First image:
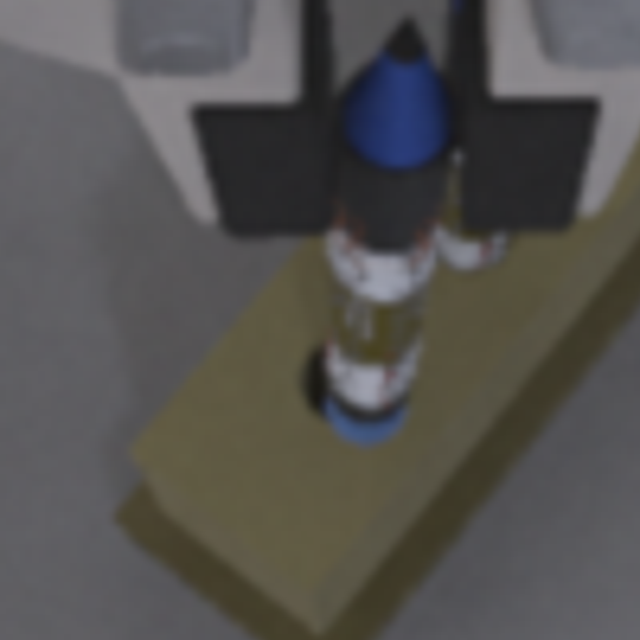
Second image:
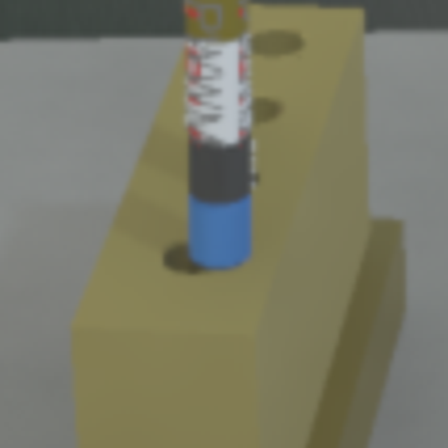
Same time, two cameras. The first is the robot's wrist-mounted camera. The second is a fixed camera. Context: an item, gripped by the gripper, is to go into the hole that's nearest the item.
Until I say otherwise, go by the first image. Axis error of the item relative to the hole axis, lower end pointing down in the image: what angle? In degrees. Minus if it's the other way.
0
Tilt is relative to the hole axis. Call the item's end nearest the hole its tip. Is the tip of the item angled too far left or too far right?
Too far left
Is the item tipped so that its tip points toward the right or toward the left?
Its tip points toward the left.
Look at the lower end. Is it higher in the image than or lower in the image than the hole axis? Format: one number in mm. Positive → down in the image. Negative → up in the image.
3
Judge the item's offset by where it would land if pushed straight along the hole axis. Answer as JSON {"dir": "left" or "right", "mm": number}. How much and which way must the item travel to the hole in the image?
{"dir": "left", "mm": 2}
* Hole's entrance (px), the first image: [345, 378]
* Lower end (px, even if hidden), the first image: [366, 407]
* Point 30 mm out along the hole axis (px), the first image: [339, 300]
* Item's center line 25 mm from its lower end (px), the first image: [372, 346]
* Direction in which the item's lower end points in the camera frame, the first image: [-0.06, 0.31, 0.95]
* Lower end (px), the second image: [220, 258]
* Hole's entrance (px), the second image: [195, 255]
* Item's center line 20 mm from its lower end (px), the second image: [218, 121]
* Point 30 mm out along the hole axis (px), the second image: [185, 49]
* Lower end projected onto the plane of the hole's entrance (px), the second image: [221, 260]
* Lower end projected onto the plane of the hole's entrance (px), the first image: [366, 407]
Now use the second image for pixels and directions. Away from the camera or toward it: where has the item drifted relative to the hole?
Toward it
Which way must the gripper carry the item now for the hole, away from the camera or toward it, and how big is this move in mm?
Away from the camera, 2 mm.
